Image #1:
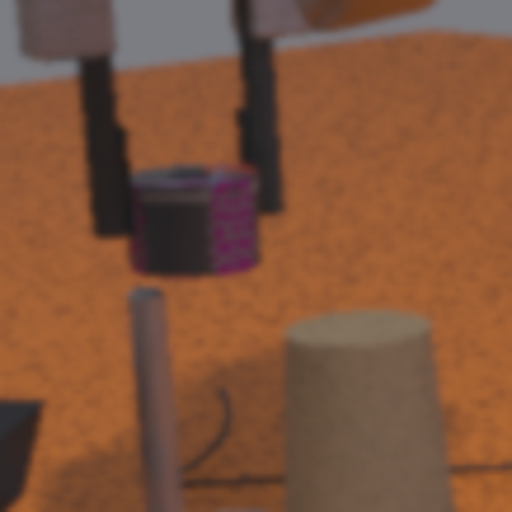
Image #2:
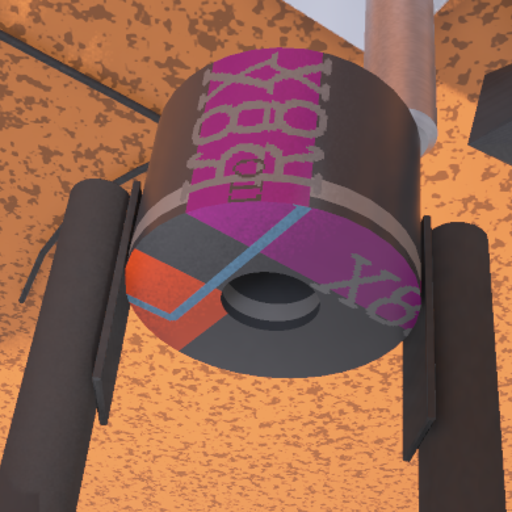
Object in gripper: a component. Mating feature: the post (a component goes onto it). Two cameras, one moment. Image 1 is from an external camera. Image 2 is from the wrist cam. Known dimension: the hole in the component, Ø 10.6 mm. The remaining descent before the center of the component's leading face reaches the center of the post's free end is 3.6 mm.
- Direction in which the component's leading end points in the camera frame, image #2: [0.12, -0.86, 0.50]
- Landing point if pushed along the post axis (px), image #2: [288, 134]
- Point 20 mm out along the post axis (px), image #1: [138, 204]
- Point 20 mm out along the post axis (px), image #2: [399, 277]
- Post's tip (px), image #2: [399, 143]
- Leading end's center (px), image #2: [286, 156]
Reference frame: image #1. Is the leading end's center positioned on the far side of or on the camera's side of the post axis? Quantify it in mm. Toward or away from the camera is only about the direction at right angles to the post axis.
5.7 mm to the far side
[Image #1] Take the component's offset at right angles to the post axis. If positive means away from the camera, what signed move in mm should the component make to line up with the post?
-5.7 mm
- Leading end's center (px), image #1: [195, 265]
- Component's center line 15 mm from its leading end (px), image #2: [275, 256]
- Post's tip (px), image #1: [145, 289]
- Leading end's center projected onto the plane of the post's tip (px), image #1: [196, 280]
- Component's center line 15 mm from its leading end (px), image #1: [191, 201]
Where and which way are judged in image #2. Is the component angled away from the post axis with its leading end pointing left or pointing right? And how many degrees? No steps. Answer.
1° right
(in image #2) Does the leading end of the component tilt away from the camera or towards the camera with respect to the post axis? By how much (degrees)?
0°
